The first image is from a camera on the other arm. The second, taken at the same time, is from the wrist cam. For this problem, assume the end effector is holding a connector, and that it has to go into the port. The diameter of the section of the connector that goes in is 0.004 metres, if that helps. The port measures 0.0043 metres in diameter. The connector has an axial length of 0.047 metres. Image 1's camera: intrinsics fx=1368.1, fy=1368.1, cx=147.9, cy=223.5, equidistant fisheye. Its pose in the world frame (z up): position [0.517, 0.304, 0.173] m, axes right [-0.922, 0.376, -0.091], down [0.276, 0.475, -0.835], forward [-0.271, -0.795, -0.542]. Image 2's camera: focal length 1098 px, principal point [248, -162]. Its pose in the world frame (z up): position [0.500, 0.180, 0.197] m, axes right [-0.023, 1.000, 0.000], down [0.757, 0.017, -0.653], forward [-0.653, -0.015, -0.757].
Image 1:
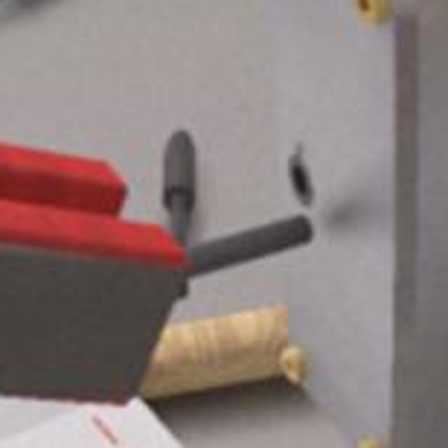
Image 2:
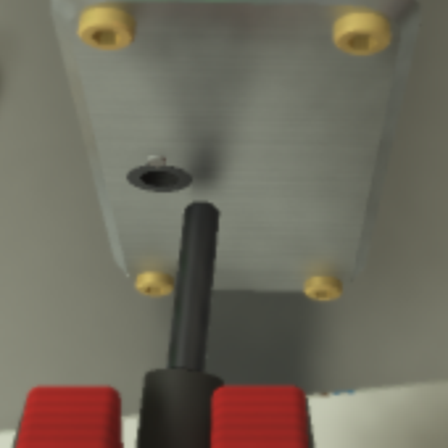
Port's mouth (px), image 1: [300, 180]
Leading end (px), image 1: [309, 227]
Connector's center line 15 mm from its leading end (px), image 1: [199, 260]
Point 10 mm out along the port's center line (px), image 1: [230, 201]
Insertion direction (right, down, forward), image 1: [0.92, -0.28, 0.27]
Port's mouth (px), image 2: [159, 178]
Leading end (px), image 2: [202, 205]
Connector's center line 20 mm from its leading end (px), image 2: [182, 401]
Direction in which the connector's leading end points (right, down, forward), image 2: [0.08, -0.77, 0.63]
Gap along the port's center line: 1.3 mm
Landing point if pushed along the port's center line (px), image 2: [203, 194]
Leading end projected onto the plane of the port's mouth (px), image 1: [318, 224]
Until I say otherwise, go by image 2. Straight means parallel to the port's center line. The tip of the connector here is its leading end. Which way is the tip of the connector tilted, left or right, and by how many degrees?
Right, 3 degrees
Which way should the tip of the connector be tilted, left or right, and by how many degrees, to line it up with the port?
Left, 3 degrees
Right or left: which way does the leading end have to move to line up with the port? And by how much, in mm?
Left, 5.0 mm
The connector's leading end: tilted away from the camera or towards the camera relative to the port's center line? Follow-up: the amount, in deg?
Towards, 2°
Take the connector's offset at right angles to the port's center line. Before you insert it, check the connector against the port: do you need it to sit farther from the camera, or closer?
Closer
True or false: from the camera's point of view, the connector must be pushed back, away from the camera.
False
